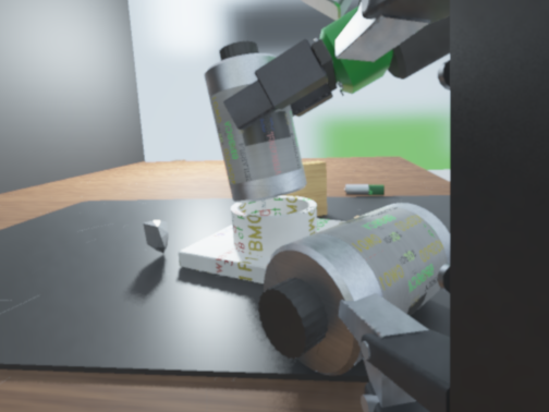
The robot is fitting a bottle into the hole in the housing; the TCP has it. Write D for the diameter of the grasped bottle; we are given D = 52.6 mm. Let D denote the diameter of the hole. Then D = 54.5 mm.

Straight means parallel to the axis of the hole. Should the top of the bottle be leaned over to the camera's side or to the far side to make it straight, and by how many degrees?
To the camera's side, 5 degrees.
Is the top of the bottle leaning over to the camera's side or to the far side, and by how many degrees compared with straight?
To the far side, 5 degrees.
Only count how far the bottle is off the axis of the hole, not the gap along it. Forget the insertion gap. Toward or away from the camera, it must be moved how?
Away from the camera
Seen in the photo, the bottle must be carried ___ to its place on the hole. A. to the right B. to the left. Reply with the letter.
A
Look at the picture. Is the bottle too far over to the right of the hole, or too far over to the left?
left
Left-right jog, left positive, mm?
-2.1 mm
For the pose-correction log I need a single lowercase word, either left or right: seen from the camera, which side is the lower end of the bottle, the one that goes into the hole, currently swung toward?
right
